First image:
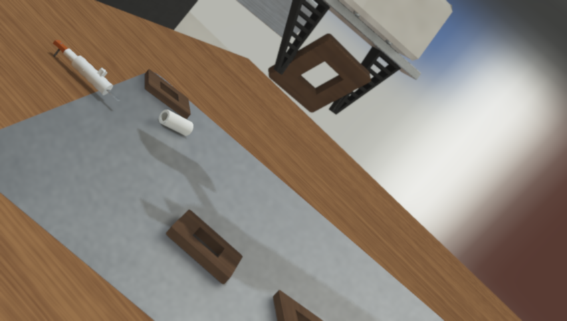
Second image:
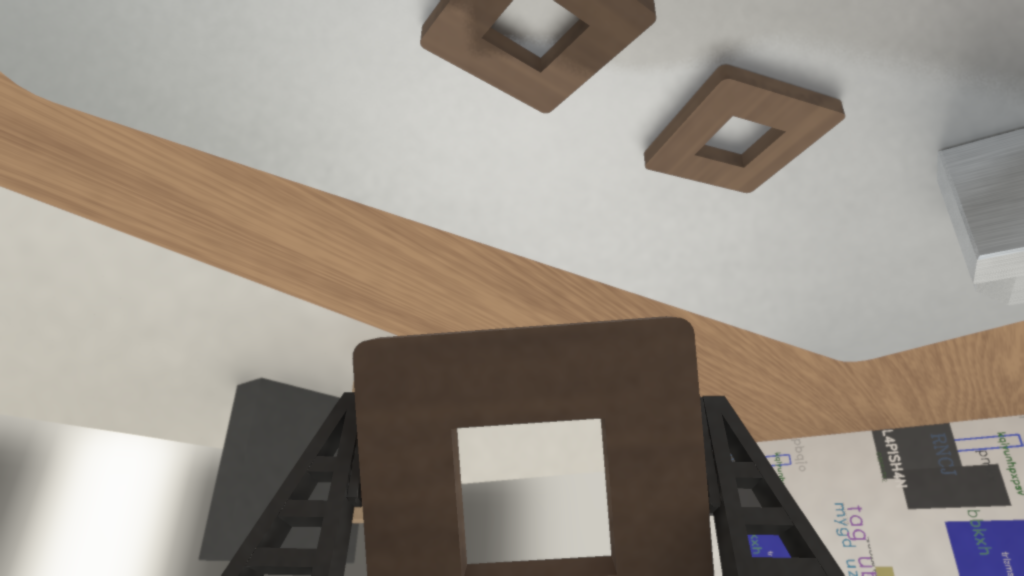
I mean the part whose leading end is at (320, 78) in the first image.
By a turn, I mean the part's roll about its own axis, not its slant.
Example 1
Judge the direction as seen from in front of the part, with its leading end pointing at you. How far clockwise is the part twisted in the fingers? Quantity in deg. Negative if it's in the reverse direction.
5
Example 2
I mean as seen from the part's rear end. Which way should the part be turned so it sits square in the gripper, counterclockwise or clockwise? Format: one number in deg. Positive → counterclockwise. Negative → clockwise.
-5
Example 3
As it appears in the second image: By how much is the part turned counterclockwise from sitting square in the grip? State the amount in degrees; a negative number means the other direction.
5
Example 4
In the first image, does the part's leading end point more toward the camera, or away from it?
toward
